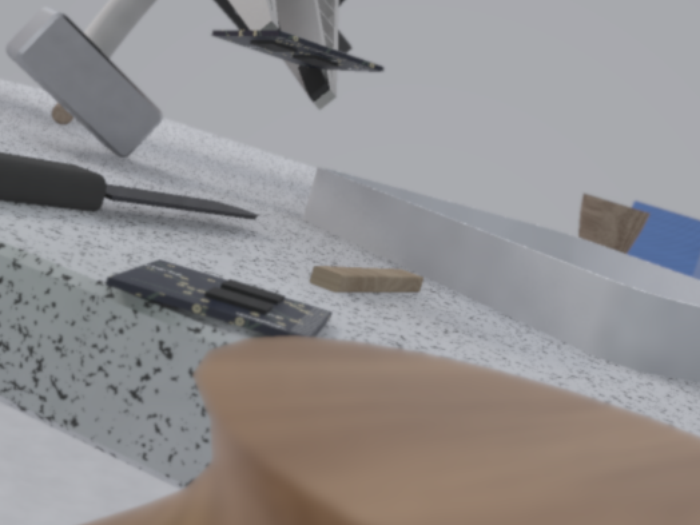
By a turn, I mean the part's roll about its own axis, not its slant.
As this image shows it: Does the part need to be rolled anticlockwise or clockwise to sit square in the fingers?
Clockwise
